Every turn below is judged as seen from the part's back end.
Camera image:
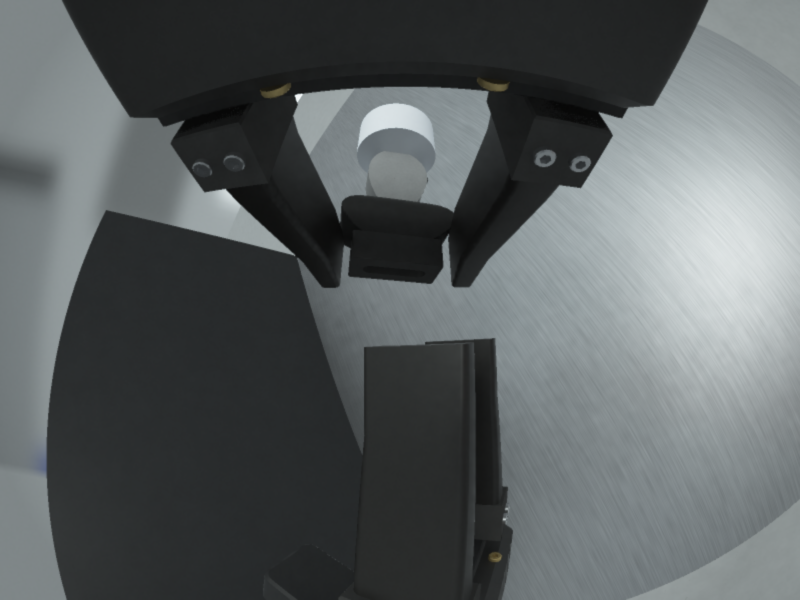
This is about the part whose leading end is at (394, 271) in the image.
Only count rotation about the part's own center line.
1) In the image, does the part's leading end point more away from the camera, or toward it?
toward
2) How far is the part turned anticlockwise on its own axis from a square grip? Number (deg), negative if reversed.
12.0
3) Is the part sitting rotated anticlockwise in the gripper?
yes
